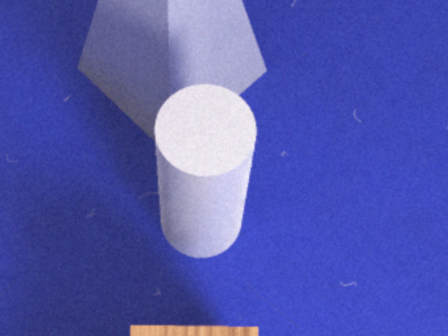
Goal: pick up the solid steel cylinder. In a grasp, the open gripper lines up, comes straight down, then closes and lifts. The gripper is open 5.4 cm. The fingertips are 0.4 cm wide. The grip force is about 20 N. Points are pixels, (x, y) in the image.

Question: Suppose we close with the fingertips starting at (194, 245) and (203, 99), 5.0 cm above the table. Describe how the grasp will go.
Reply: It's held firmly, and lifts cleanly.
